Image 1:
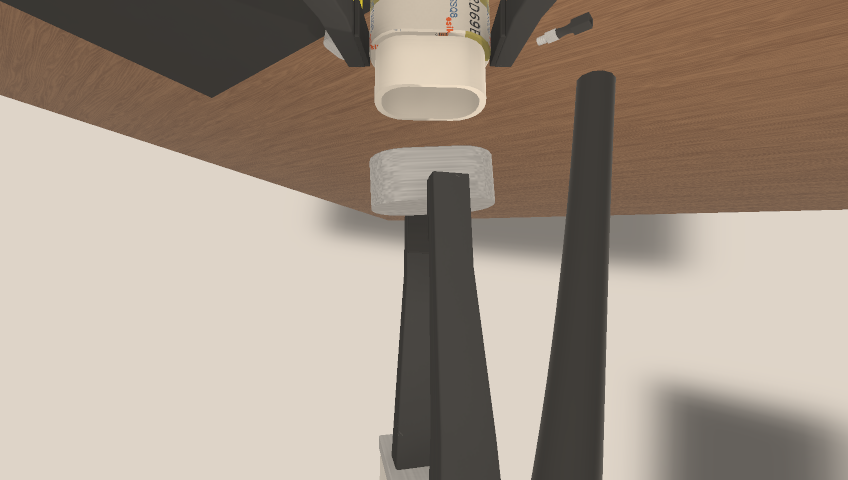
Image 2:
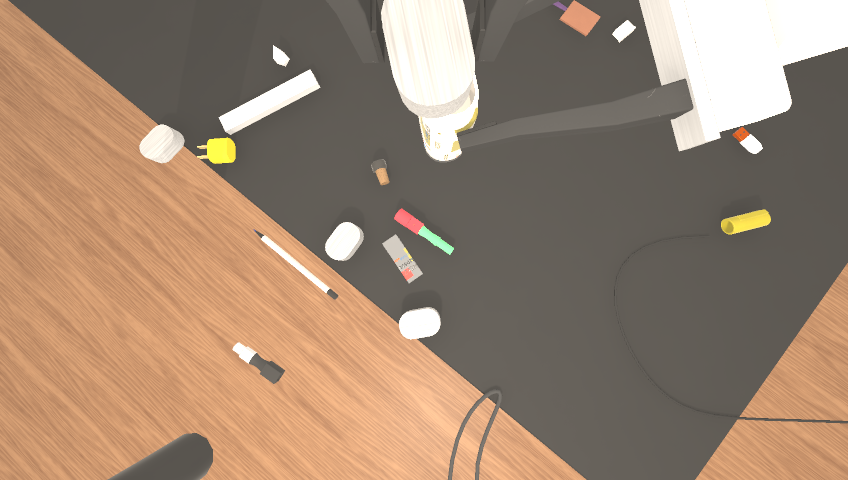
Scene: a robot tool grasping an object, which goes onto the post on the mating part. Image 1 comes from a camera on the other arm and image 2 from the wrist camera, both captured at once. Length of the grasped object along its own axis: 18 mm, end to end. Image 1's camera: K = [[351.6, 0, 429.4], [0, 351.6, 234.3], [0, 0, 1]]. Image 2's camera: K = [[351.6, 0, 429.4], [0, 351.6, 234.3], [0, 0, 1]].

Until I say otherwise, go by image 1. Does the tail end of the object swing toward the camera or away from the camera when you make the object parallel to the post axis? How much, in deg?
Toward, 3°
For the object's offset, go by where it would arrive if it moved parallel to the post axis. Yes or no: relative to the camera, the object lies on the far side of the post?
Yes
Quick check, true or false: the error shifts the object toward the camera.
False
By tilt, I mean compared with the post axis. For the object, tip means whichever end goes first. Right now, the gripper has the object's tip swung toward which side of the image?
Left
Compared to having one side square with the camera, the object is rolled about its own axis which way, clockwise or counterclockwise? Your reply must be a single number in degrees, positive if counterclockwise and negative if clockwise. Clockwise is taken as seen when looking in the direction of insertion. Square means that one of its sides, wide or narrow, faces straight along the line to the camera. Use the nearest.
-4
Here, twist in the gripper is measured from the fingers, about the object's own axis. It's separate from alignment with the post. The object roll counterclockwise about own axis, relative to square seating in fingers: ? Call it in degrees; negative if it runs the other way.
11
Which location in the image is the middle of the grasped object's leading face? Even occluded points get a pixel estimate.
[430, 160]
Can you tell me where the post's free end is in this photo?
[430, 104]
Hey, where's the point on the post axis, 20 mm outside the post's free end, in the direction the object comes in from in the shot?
[430, 155]
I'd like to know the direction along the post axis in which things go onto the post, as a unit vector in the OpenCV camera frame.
[-0.01, -0.99, 0.16]
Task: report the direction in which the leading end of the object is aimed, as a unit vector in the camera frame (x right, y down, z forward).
[-0.06, -0.99, 0.11]
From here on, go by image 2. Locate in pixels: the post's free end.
[448, 76]
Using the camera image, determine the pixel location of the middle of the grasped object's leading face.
[430, 61]
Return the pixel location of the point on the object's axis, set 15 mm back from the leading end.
[428, 44]
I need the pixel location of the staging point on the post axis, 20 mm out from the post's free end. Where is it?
[450, 54]
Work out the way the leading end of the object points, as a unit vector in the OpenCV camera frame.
[0.04, -0.07, 1.00]
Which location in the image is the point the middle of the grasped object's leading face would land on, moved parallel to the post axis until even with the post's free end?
[430, 80]
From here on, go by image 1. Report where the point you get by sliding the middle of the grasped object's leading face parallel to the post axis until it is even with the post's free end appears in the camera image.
[430, 115]
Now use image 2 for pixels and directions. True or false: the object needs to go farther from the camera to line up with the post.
True
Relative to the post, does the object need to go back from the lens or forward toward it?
Back from the lens, 3 mm.
